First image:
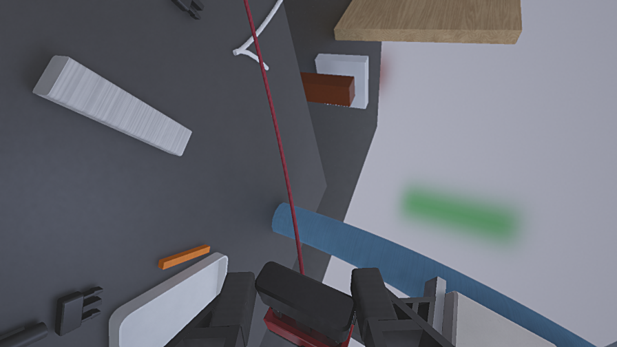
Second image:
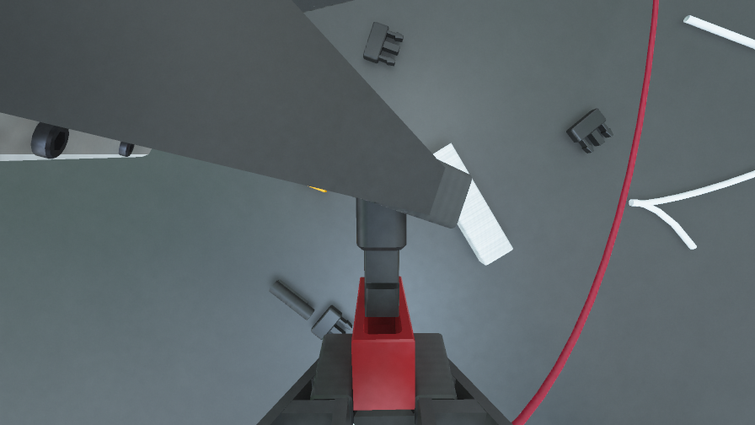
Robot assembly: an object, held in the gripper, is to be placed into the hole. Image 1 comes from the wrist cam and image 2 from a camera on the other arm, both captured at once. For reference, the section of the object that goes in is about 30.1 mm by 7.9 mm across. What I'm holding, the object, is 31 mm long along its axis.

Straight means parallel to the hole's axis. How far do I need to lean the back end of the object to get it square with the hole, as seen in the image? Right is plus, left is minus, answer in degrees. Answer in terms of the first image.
2°
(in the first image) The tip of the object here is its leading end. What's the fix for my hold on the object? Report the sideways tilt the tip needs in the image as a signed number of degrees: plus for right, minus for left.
-2°
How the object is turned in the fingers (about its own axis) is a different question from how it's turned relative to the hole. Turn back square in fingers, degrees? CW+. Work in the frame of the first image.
-27°
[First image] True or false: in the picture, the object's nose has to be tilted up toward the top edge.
True
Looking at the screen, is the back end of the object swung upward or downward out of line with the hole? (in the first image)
upward
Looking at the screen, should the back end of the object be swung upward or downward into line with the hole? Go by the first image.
downward
